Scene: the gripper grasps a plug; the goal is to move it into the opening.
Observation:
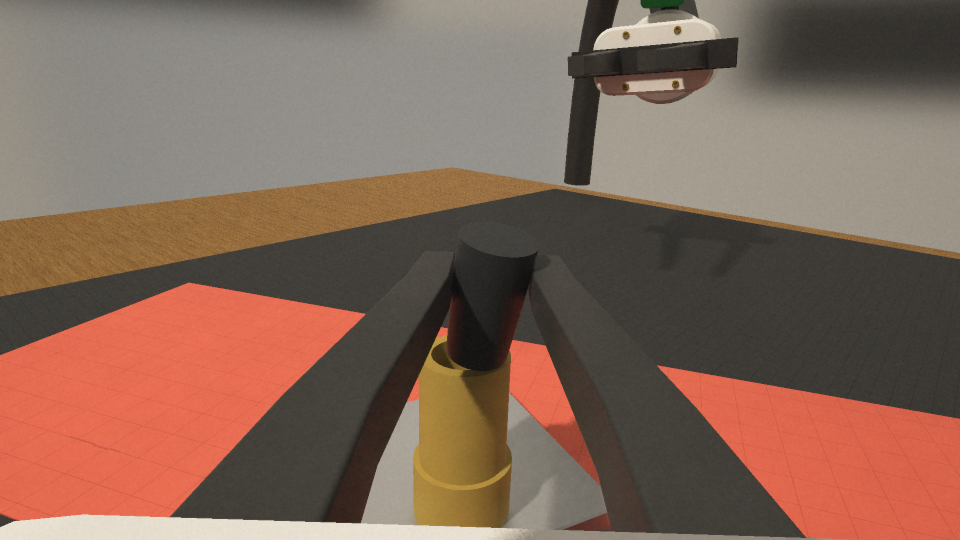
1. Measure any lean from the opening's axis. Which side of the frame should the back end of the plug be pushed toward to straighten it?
Left

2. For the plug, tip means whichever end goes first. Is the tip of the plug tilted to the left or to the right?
The tip is tilted to the left.

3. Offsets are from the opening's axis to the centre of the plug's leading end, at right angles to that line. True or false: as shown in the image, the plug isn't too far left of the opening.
True

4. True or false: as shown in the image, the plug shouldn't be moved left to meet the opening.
False

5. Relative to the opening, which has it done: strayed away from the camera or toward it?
toward

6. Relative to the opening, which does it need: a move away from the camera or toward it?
away

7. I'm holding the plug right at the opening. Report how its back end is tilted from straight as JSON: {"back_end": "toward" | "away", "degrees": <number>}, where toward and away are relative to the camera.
{"back_end": "toward", "degrees": 9}

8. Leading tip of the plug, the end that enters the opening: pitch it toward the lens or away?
Toward the lens

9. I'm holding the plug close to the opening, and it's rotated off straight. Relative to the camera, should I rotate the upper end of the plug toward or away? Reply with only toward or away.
away
